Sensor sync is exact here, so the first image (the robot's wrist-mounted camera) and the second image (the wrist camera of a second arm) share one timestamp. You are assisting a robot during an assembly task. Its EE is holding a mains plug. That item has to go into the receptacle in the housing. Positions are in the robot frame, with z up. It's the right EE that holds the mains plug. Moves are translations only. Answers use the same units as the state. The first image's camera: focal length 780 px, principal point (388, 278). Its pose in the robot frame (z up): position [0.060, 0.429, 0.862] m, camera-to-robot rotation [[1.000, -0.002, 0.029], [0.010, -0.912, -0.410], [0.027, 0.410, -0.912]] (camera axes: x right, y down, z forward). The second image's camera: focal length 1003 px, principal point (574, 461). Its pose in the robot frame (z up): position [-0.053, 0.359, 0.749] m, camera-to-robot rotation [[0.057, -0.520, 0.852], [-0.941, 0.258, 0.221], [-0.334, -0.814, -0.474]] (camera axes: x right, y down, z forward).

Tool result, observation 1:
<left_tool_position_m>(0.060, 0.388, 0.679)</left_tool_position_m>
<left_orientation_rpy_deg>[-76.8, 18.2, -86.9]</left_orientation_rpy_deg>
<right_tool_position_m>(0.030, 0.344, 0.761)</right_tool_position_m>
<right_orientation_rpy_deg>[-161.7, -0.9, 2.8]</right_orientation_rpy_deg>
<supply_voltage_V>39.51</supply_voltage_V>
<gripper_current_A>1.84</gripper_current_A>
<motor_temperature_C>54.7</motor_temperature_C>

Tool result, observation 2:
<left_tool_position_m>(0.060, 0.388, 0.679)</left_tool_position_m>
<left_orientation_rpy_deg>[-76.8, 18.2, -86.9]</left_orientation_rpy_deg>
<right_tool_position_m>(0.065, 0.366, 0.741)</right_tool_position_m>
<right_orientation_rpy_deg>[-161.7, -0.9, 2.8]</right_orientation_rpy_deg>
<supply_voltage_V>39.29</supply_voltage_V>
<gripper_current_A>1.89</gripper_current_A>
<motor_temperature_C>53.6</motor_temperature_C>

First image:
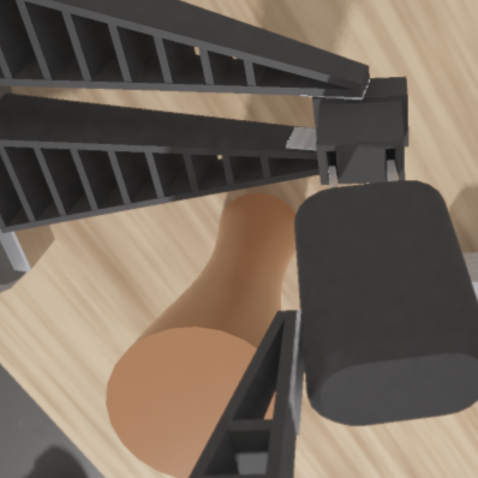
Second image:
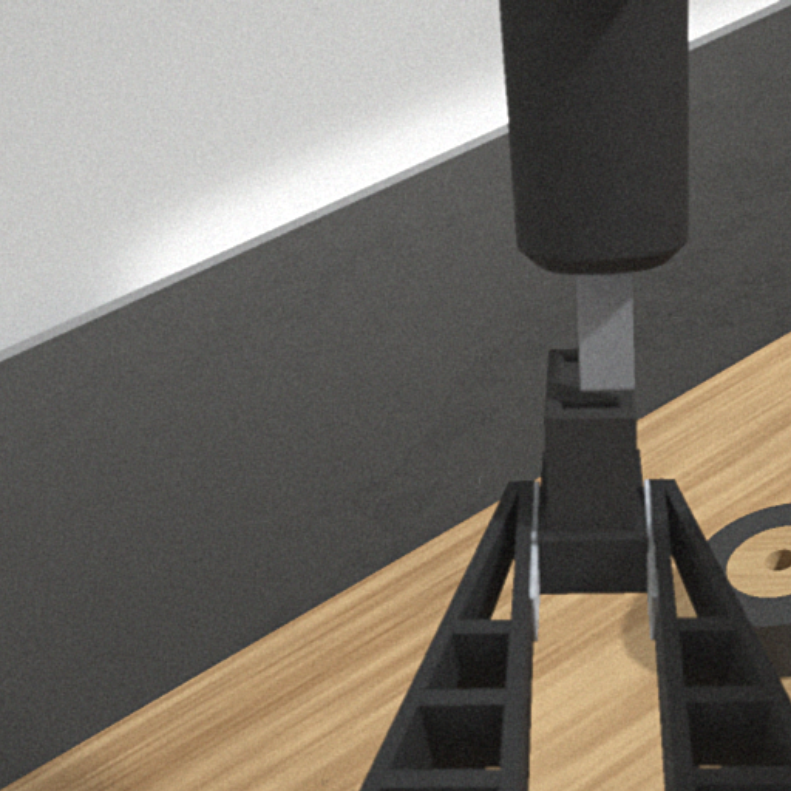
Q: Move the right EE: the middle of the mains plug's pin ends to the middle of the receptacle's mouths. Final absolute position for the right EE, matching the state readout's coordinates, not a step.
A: (0.065, 0.368, 0.741)
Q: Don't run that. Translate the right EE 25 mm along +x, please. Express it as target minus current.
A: (0.025, 0.000, 0.000)
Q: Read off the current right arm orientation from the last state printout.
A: [-161.7, -0.9, 2.8]
